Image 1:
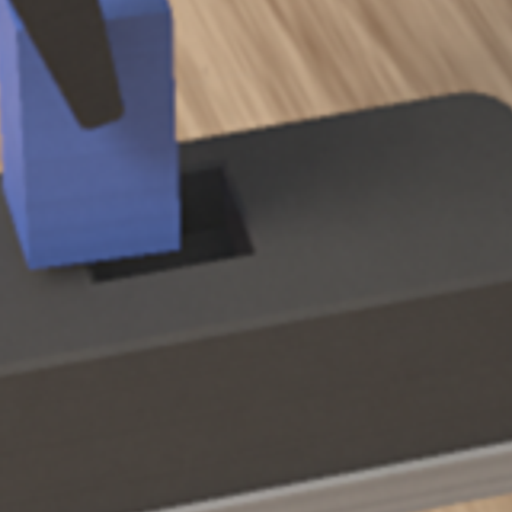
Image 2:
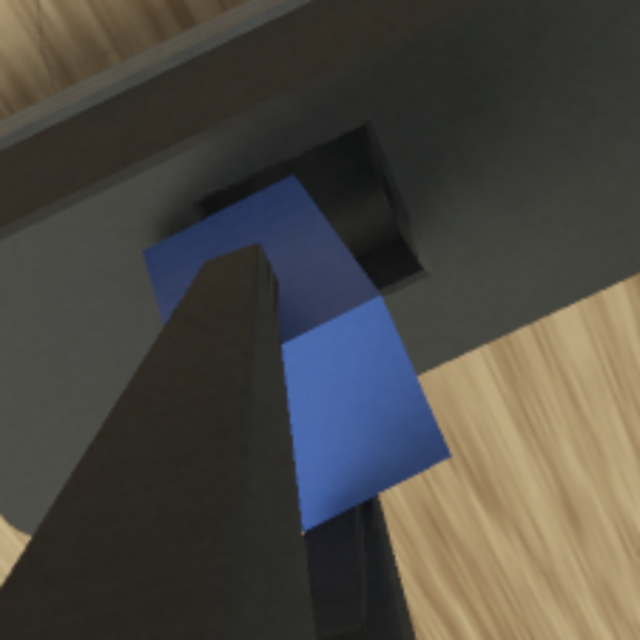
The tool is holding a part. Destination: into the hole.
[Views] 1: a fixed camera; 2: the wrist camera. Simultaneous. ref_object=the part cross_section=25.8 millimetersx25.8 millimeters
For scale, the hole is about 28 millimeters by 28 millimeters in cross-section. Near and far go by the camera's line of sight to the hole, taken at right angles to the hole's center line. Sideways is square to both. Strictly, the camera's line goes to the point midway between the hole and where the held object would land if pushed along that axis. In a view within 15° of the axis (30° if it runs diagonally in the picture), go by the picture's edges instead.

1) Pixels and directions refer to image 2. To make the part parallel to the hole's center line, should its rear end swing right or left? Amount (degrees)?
Left, 3°
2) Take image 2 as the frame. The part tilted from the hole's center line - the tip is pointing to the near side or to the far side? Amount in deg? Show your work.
If it were straight, the part would be seen about 28° from end-on
It's seen about 26° from end-on
Its rear end leans 28 - 26 = 2° to the near side, so its tip points to the far side
Final answer: Far side, 2°
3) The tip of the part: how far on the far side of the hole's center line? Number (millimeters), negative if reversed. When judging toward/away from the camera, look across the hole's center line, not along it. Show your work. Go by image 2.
Image 2: tip at (252, 281), hole at (317, 239)
Image 1: tip at (90, 219), hole at (159, 219)
Let g be the gap along the axis, d the offset away from image 2's camera, and s the offset to the right in image 2
s ≈ -11.9 mm
In image 2 it looks 1.3 mm out along the axis: 0.46 g + 0.88 d + 0.06 s = 1.3
In image 1 it looks 1.2 mm out along the axis: 0.82 g - 0.58 d + 0.06 s = 1.2
Solving: g = 2.9 mm, d = 0.8 mm
Final answer: 0.8
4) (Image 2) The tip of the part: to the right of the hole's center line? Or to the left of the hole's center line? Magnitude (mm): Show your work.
Tip at (252, 281), hole at (317, 239)
Gap along the axis ≈ 2.9 mm
Pushed straight in, it lands at (249, 272)
Its miss has a component of 74.9 px left
Scale that way ≈ 6.27 px/mm
Offset = 74.9 / 6.27 = 11.9 mm
Final answer: Left, 11.9 mm
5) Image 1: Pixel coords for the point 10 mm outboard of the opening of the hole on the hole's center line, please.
(155, 172)
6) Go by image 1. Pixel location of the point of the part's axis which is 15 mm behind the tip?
(87, 144)
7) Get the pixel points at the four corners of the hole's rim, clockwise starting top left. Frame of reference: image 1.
(65, 189), (220, 161), (256, 250), (95, 280)
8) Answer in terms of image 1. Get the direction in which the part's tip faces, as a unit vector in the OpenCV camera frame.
[0.00, 0.84, 0.55]
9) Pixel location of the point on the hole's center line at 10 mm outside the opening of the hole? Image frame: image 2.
(330, 267)
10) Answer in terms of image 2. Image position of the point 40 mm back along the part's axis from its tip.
(312, 403)
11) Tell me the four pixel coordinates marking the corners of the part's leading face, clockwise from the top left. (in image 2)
(142, 250), (293, 174), (355, 309), (214, 380)
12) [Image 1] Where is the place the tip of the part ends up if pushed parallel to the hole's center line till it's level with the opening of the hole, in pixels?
(92, 232)
